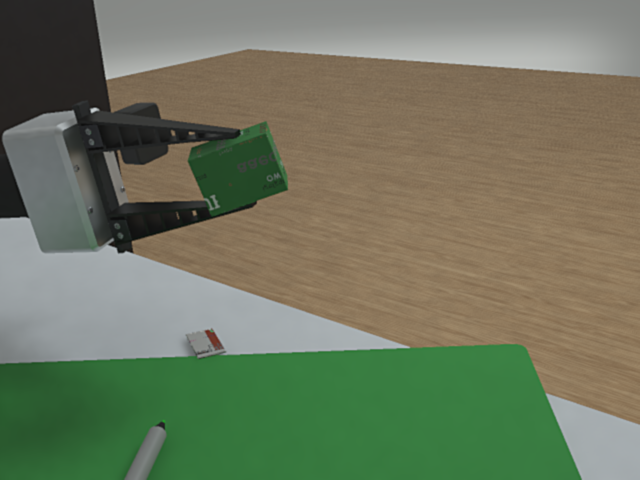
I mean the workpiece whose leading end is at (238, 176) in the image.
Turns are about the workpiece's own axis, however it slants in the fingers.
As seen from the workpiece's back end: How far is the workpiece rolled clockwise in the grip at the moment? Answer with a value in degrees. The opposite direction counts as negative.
8

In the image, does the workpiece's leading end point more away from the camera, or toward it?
toward

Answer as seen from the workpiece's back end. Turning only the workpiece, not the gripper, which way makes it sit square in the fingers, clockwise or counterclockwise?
counterclockwise

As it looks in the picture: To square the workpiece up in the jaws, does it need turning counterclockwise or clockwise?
clockwise

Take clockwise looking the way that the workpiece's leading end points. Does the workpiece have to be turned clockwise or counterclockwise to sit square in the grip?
counterclockwise
